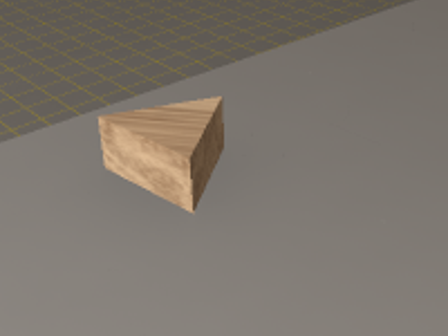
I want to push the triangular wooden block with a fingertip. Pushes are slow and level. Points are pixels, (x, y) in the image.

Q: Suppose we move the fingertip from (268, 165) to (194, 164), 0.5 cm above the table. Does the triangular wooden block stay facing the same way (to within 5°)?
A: Yes
